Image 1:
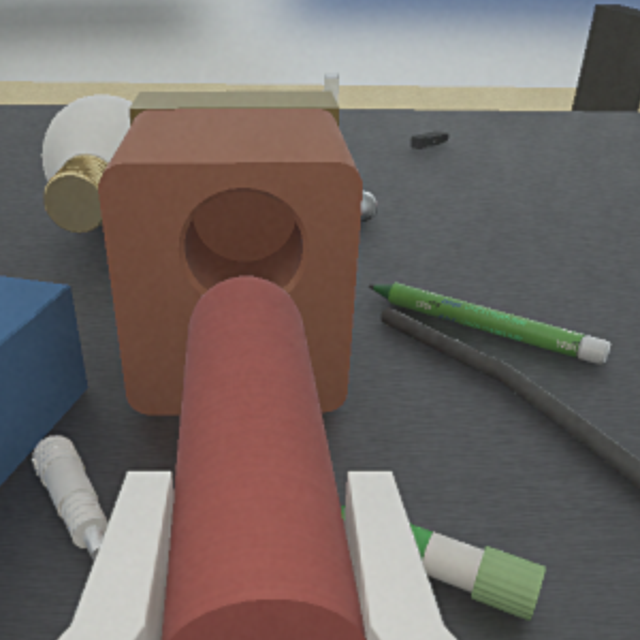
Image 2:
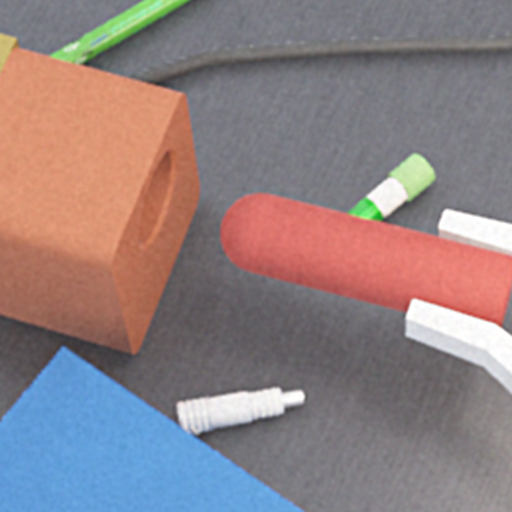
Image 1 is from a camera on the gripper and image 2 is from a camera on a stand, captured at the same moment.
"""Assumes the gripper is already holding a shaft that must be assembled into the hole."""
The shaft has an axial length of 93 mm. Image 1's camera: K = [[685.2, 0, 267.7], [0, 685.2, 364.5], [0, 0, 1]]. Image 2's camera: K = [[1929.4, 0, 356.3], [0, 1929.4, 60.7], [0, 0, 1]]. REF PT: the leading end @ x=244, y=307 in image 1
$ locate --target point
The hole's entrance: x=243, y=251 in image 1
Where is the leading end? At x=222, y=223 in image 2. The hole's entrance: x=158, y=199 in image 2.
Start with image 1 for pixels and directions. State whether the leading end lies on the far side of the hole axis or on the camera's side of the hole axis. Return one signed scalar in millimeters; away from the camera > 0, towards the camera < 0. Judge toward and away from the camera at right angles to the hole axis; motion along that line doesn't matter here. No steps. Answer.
5
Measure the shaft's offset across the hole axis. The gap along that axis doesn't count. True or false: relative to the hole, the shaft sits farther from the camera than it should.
True
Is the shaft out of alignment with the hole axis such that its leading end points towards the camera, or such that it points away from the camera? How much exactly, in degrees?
away, 0.2°
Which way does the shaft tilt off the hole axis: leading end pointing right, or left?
left
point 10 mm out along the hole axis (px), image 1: x=243, y=267
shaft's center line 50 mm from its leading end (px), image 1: x=252, y=443
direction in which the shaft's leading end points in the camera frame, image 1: [-0.06, -0.54, 0.84]
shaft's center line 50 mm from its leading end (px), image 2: x=375, y=262
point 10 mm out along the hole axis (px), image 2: x=187, y=207
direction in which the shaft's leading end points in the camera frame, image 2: [-0.96, -0.23, 0.15]
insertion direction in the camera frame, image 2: [-0.95, -0.26, 0.16]
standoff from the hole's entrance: 21 mm
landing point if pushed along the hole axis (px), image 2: x=159, y=205
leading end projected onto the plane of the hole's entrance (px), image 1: x=245, y=269
